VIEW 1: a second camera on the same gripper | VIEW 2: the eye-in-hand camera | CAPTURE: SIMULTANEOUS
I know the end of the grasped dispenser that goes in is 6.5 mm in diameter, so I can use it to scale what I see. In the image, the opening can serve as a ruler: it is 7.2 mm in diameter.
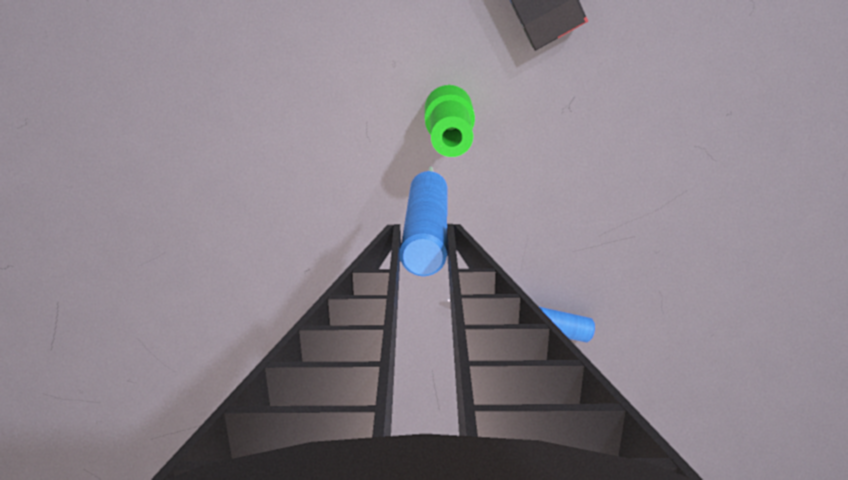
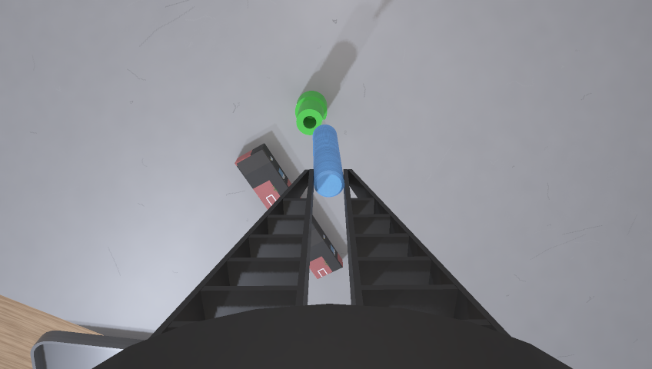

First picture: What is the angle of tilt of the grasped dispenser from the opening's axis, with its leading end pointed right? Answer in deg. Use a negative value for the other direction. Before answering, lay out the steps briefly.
Leading end at (430, 168)
50 mm back along its center line: (425, 228)
If it were straight, that would be at (433, 239)
The difference has a component of 6.9 px left
At about 3.85 px/mm, that's 6.9 / 3.85 = 1.8 mm
Its rear end leans asin(1.8 / 50) = 2° that way, so its leading end points right
So: 2
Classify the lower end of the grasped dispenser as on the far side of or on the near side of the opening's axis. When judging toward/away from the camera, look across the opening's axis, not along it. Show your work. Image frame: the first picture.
The first picture: leading end at (430, 168), opening at (452, 137)
The second picture: leading end at (323, 120), opening at (309, 122)
Let g be the gap along the axis, d the offset away from the first picture's camera, and s the offset to the right in the first picture
s ≈ -8.1 mm
In the first picture it looks 9.1 mm out along the axis: 0.33 g + 0.94 d + 0.05 s = 9.1
In the second picture it looks -1.7 mm out along the axis: 0.3 g - 0.93 d + 0.22 s = -1.7
Solving: g = 15.1 mm, d = 4.8 mm
So: far side
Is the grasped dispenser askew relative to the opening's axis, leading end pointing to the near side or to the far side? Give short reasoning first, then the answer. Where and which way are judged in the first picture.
Leading end at (430, 168)
50 mm back along its center line: (425, 228)
If it were straight, that would be at (433, 239)
The difference has a component of 10.9 px to the near side
At about 3.43 px/mm, that's 10.9 / 3.43 = 3.2 mm
Its rear end leans asin(3.2 / 50) = 4° that way, so its leading end points to the far side
So: far side
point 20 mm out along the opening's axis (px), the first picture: (454, 157)
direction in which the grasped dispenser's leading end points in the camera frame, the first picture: [0.04, -0.41, 0.91]
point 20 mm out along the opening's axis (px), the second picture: (308, 134)
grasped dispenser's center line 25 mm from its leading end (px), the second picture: (325, 140)
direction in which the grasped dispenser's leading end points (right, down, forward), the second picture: [-0.04, -0.47, 0.88]
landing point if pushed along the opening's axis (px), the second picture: (323, 112)
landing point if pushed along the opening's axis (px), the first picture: (429, 152)
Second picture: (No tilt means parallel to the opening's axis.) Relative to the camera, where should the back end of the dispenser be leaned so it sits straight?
Toward the camera
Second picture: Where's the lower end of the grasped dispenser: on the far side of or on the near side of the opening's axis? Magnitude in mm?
6.2 mm to the near side
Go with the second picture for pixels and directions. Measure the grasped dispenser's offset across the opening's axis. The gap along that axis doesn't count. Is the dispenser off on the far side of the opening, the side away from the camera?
No
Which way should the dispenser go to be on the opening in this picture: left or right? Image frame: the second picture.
left
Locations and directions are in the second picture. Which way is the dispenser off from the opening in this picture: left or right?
right
